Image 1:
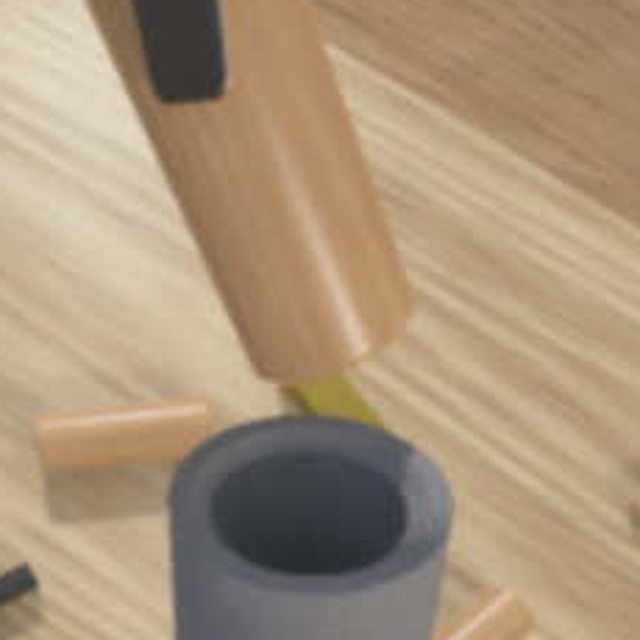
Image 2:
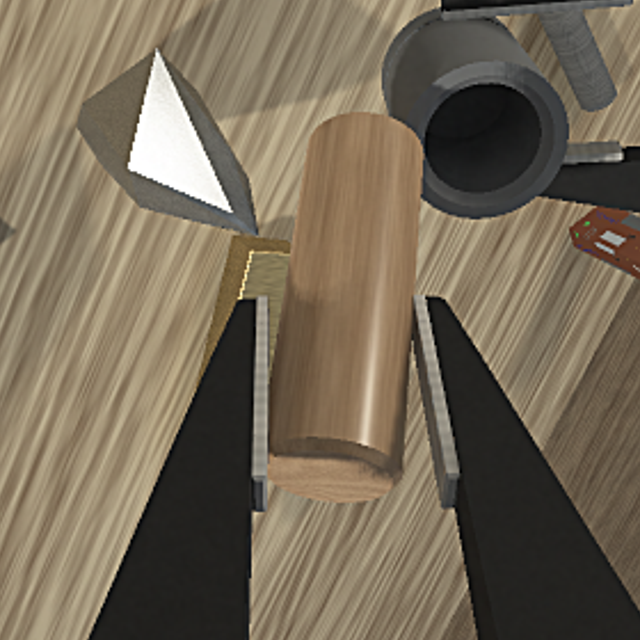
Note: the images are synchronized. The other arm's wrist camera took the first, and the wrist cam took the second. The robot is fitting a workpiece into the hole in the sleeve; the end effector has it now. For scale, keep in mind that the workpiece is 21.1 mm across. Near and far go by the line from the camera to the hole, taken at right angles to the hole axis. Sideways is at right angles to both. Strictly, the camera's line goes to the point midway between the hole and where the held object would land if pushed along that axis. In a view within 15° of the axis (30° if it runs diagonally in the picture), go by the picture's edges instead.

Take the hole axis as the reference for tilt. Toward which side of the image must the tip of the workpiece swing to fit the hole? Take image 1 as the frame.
Left
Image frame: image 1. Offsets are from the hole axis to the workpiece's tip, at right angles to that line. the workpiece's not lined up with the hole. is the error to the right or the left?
to the right
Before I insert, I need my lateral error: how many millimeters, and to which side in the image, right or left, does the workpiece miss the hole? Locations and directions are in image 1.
1.8 mm, right
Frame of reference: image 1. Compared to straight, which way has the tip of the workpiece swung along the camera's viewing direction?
Toward the camera
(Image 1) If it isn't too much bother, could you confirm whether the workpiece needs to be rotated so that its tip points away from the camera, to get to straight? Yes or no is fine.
Yes
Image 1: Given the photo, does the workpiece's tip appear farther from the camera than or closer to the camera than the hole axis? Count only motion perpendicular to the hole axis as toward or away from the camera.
Farther
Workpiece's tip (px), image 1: (336, 344)
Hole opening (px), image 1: (310, 496)
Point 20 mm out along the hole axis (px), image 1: (320, 335)
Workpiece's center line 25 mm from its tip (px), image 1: (254, 141)
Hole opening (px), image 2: (484, 143)
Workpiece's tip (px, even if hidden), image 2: (365, 148)
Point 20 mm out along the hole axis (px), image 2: (506, 187)
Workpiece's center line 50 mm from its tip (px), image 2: (338, 391)
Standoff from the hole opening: 5.4 mm
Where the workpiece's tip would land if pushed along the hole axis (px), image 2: (363, 137)
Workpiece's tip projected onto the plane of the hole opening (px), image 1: (333, 382)
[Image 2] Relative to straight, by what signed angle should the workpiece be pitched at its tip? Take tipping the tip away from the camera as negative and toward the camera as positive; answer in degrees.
-21°
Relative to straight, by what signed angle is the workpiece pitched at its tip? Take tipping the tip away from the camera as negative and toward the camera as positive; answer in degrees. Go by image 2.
+21°
